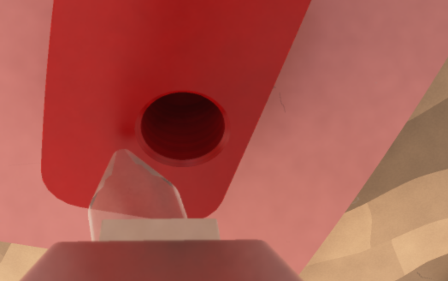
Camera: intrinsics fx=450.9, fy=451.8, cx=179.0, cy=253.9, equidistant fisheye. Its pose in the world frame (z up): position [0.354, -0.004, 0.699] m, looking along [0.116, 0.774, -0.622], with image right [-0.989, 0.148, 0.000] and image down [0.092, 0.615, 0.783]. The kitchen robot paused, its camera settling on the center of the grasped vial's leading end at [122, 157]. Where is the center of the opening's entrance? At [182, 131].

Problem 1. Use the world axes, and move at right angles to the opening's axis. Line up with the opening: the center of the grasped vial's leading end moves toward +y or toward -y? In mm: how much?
-y, 1.7 mm

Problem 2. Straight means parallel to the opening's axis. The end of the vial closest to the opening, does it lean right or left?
It leans left.

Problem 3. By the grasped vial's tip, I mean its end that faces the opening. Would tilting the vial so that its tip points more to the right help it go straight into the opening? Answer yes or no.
yes
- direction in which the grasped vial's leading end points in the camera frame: [-0.24, -0.77, 0.60]

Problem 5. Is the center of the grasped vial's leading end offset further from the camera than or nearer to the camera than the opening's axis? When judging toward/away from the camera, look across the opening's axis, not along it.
further

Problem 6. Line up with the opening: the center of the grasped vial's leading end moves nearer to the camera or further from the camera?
nearer
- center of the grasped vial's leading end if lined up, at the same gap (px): [182, 143]

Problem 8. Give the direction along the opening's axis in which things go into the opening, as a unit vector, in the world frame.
[0.00, 0.00, -1.00]

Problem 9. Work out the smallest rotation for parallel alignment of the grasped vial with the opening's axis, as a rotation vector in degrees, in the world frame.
[3, 13, 0]
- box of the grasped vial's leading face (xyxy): [111, 149, 132, 165]

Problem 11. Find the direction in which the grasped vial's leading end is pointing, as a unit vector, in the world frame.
[0.23, -0.05, -0.97]
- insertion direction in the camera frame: [0.00, -0.78, 0.62]
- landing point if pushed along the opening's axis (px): [124, 144]
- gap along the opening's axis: 5.0 mm

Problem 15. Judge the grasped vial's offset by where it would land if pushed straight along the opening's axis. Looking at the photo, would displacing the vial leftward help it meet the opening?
No

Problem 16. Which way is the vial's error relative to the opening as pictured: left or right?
Left
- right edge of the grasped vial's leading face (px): [132, 156]
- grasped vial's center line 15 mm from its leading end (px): [132, 200]
